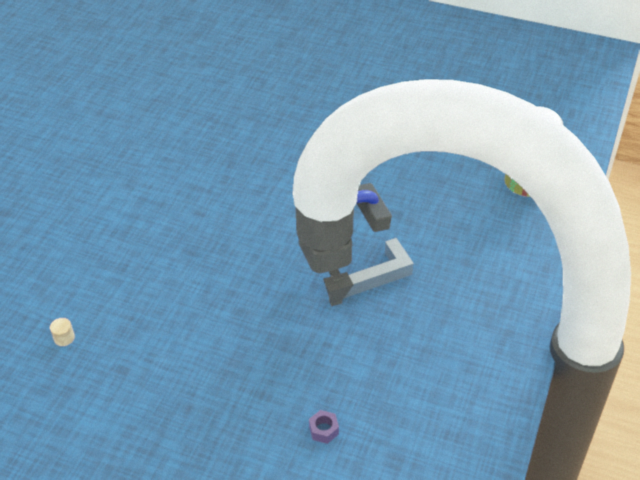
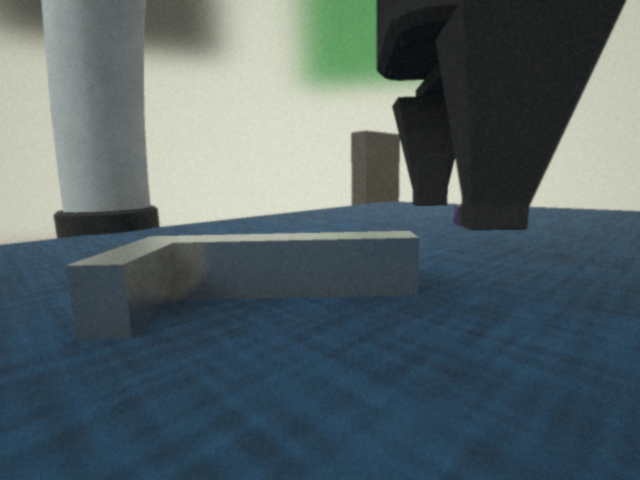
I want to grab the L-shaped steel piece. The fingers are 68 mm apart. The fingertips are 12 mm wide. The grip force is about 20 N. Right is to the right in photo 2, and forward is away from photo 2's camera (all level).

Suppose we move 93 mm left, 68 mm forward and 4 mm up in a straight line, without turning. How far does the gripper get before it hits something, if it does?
All the way
